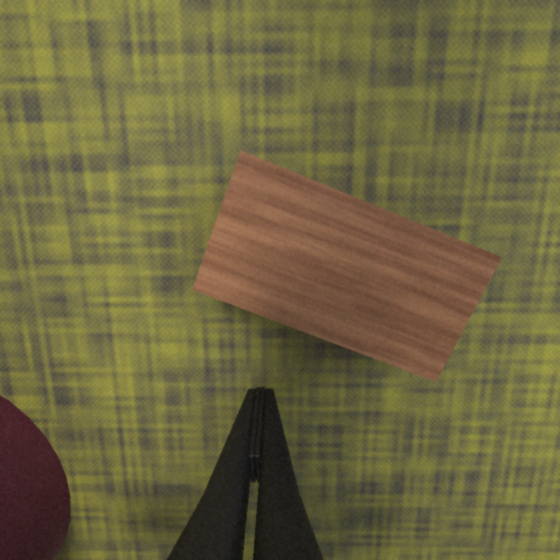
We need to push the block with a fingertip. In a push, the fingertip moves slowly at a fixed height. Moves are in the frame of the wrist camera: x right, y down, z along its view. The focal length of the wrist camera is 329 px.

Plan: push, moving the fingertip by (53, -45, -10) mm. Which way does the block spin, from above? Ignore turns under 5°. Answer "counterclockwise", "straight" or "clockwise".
counterclockwise

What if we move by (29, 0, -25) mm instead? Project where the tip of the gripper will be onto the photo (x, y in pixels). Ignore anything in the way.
(355, 429)

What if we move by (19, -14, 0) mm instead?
(312, 360)
